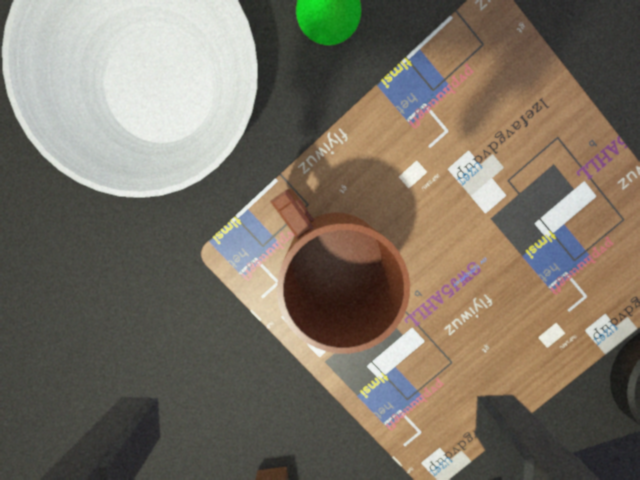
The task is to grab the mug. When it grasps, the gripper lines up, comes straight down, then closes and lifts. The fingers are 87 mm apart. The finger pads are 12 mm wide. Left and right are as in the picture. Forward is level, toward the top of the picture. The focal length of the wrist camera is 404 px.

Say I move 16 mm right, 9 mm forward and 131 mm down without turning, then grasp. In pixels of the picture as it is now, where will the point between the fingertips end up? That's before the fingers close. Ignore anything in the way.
(345, 275)

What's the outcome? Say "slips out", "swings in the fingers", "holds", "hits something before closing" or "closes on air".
holds

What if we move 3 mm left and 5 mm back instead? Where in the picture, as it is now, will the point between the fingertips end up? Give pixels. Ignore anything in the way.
(306, 432)

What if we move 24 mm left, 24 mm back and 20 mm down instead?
(244, 449)

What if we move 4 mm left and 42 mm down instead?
(306, 352)
